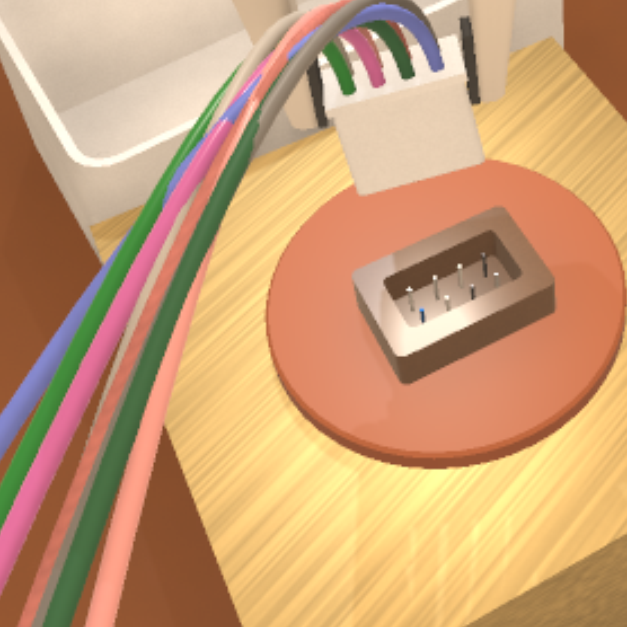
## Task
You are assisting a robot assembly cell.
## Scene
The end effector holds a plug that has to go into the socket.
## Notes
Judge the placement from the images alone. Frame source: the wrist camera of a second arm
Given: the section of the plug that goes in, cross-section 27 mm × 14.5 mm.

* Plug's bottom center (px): [418, 159]
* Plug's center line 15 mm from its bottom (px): [401, 102]
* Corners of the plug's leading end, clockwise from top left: [353, 156], [476, 123], [486, 163], [358, 198]
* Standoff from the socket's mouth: 25.3 mm
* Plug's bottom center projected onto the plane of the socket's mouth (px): [429, 237]

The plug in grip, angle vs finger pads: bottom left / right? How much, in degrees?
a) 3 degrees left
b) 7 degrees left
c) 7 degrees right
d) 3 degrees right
c

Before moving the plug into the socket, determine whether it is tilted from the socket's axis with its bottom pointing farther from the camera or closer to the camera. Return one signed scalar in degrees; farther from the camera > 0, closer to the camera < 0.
-11

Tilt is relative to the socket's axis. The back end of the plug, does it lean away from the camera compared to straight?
Yes

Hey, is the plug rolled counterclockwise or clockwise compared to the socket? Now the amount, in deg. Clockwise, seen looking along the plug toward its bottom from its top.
18 degrees clockwise

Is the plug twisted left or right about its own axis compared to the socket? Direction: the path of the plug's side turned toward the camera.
Left

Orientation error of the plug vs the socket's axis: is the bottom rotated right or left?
Right

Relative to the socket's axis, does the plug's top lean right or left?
Left

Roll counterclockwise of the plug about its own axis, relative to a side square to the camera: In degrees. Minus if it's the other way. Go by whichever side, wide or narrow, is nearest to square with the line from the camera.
-4

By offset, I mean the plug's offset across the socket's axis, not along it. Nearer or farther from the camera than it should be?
farther
